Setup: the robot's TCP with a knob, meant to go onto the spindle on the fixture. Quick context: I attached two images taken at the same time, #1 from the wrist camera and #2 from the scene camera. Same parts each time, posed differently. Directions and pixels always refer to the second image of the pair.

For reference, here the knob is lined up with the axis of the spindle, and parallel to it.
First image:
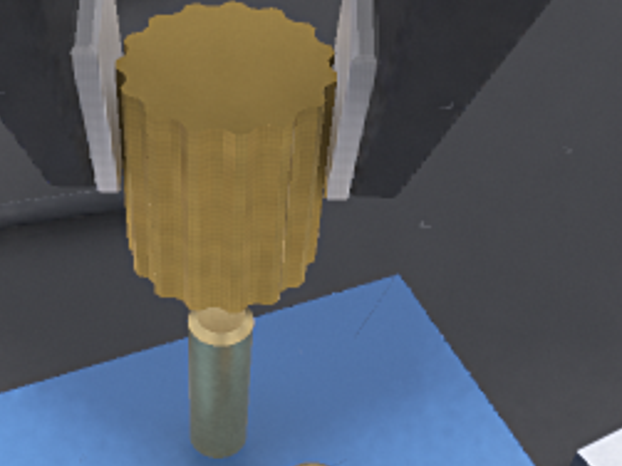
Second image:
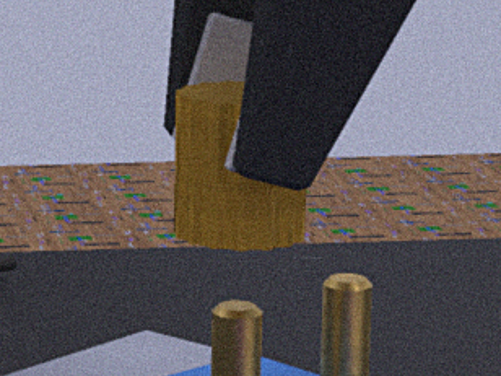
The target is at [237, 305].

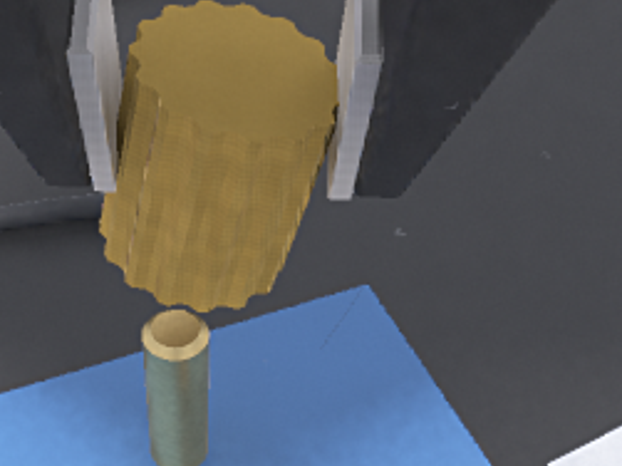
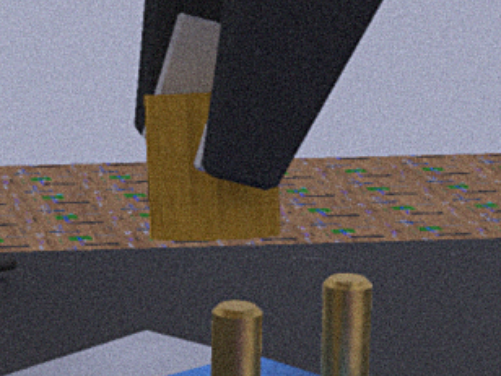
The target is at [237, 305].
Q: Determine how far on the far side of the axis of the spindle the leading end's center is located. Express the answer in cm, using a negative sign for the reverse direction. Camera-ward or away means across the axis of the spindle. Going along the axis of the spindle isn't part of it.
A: 0.06

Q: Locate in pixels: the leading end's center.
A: [215, 236]

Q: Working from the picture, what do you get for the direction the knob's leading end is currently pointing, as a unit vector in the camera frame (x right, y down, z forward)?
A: [0.04, 1.00, 0.01]

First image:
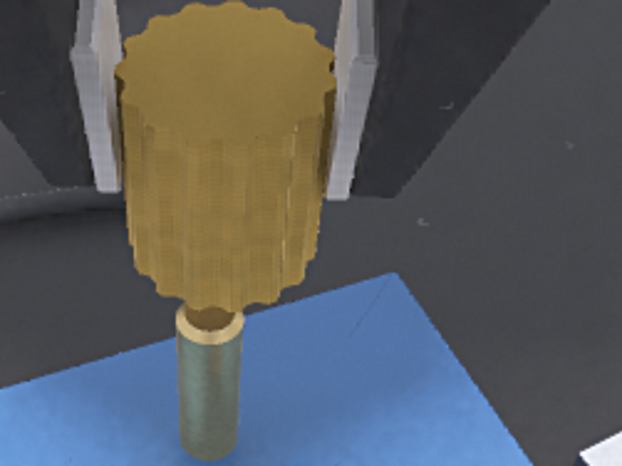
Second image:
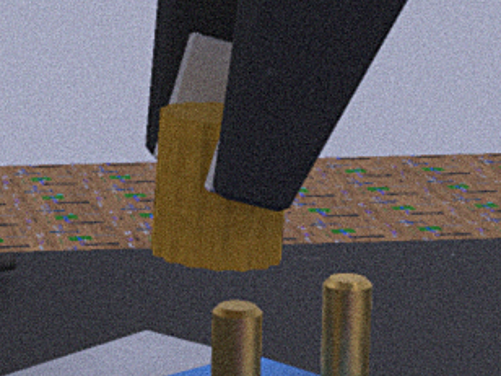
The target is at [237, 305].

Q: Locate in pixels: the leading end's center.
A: [215, 255]

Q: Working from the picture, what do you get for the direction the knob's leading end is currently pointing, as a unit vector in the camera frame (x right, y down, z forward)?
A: [-0.05, 0.98, 0.19]

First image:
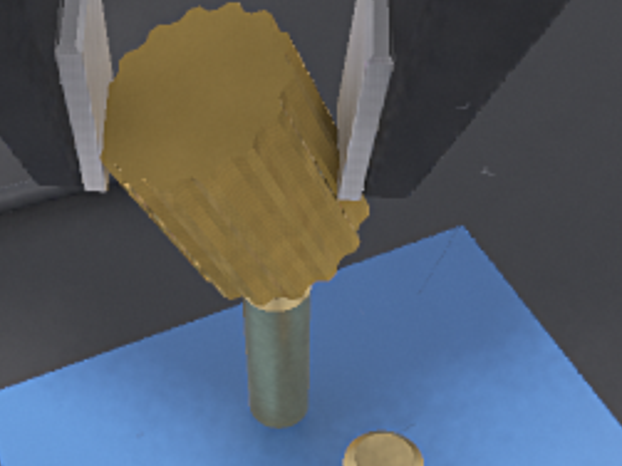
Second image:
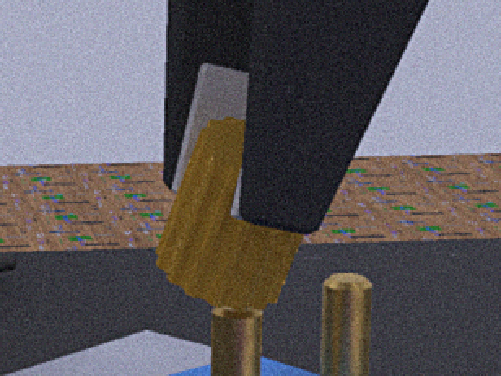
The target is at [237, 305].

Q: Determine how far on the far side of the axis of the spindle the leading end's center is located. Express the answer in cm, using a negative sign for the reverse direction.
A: -0.09

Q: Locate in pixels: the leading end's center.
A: [217, 273]

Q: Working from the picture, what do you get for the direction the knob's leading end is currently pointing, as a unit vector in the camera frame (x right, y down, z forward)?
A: [-0.25, 0.84, 0.48]

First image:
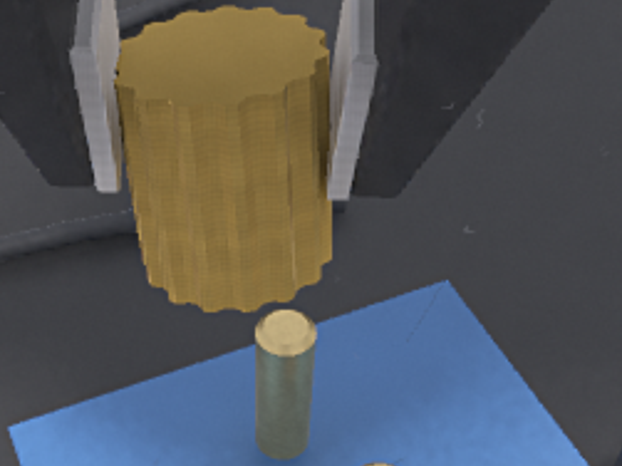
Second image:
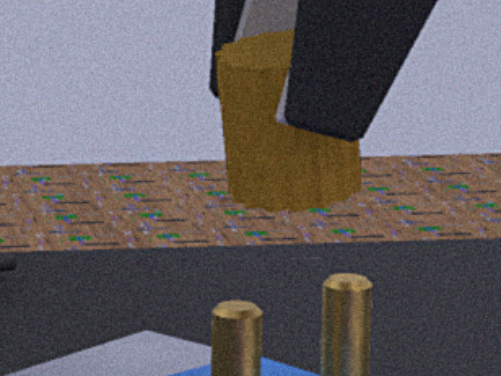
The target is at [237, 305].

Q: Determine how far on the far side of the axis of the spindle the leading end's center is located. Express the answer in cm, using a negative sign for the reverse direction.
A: -0.26

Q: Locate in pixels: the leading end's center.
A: [295, 188]

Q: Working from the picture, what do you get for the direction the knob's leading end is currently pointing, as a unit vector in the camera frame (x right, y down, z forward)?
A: [0.14, 0.94, 0.30]

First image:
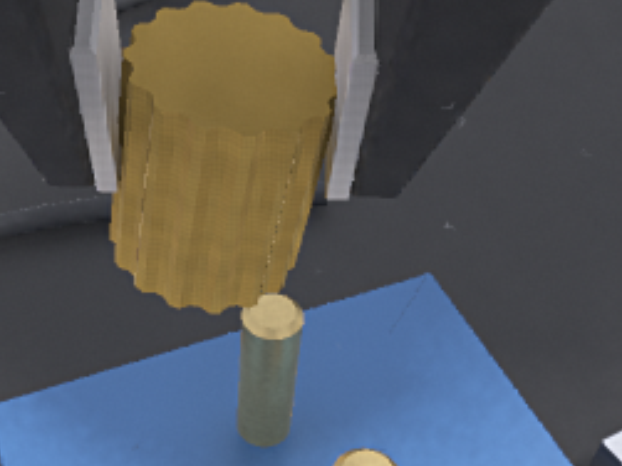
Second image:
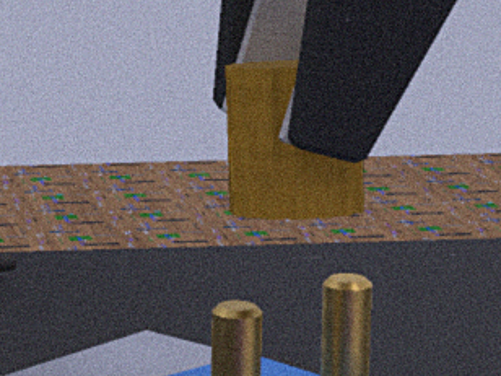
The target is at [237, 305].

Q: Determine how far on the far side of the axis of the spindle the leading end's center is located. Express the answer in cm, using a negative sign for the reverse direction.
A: -0.56

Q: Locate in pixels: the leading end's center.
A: [296, 211]

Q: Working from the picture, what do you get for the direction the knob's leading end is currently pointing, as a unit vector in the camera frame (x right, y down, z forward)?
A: [0.04, 1.00, 0.09]
